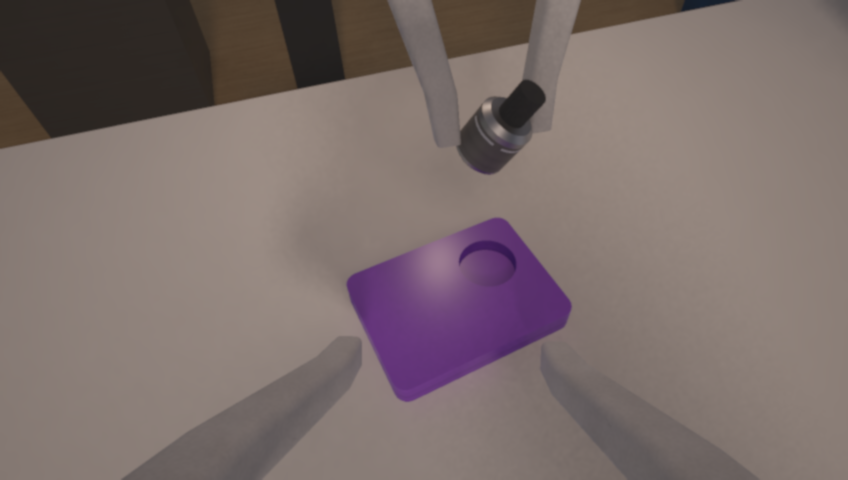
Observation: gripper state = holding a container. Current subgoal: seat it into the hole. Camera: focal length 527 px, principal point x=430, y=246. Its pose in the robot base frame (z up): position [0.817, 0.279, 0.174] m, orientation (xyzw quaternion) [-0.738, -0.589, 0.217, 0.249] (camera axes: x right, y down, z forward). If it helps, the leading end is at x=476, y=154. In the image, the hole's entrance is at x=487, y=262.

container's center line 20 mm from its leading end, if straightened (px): x=479, y=109
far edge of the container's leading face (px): x=478, y=139
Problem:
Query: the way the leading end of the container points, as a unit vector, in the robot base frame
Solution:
[-0.22, -0.45, -0.87]
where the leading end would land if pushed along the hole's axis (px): x=473, y=217
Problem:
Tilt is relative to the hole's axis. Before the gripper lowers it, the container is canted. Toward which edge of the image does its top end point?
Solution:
Right
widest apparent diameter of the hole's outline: 58 px
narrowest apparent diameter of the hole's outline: 46 px
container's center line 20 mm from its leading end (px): x=508, y=119
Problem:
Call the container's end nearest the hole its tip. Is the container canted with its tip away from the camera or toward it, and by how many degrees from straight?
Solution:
Tip away from the camera, 4°
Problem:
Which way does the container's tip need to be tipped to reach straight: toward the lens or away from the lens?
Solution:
Toward the lens, by 4°.
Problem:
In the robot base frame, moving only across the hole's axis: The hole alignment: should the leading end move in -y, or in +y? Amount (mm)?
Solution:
1 mm -y
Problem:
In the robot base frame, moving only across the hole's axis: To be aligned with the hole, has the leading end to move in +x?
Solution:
yes
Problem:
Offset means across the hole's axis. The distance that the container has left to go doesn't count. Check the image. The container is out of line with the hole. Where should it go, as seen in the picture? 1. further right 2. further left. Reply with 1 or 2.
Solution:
1
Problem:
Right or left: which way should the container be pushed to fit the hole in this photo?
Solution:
It should be pushed to the right.
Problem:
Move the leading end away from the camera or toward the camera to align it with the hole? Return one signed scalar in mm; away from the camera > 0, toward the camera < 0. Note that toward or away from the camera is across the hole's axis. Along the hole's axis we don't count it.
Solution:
-23
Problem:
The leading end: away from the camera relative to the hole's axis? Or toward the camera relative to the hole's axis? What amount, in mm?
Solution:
23 mm away
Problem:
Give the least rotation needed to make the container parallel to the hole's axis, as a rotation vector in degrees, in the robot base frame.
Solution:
[27, -13, 0]
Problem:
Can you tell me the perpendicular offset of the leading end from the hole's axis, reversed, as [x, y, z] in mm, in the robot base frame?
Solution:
[24.0, -0.9, 0.0]
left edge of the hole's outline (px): x=458, y=260
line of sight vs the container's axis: 51°
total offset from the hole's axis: 24 mm
